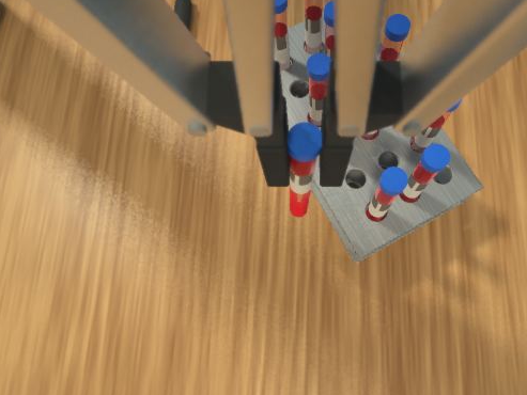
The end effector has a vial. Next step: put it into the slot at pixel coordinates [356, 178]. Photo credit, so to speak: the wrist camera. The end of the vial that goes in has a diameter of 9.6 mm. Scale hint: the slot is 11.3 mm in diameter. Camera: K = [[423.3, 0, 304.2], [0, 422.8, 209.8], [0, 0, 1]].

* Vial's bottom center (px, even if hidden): (298,208)
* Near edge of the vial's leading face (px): (297,216)
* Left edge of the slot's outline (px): (345,177)
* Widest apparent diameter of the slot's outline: 20 px
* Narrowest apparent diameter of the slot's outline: 19 px
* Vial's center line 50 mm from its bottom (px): (301,180)
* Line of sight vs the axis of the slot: 20.1°
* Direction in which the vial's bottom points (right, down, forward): [-0.04, 0.23, 0.97]
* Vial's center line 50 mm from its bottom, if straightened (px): (295,177)
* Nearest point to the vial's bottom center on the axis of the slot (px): (357,174)
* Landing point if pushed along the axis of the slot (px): (298,211)
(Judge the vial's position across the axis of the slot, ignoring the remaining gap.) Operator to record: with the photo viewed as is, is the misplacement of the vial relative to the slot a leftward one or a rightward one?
Leftward
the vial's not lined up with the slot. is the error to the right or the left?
to the left
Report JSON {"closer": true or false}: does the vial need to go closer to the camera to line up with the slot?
{"closer": false}
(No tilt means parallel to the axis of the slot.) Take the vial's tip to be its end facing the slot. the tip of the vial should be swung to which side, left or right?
right
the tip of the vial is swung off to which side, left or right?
left
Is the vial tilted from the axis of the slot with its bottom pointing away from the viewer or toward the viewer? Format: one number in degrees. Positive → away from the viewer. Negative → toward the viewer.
+1.1
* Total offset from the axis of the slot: 37.0 mm
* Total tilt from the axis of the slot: 3.3°
